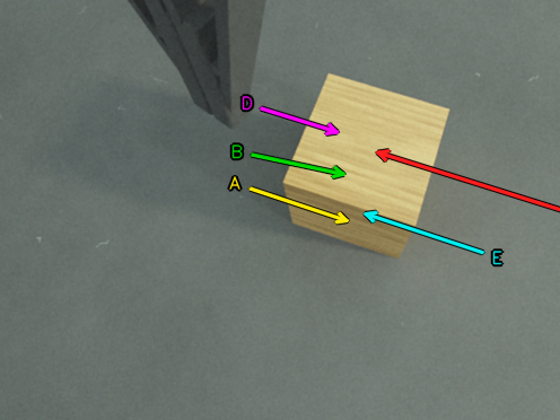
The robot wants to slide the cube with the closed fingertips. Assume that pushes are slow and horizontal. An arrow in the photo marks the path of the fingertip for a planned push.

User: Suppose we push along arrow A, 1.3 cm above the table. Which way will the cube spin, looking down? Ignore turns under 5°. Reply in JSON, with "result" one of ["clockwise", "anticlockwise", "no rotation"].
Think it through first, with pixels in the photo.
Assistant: The push goes from (250, 188) to (346, 220).
In the photo, it goes mostly right.
The center of mass is at (365, 170). Projected to the push's height, it's at (363, 179).
The push's line passes below the center of mass.
Pushing right, below the center of mass, turns it counterclockwise.
Answer: {"result": "anticlockwise"}
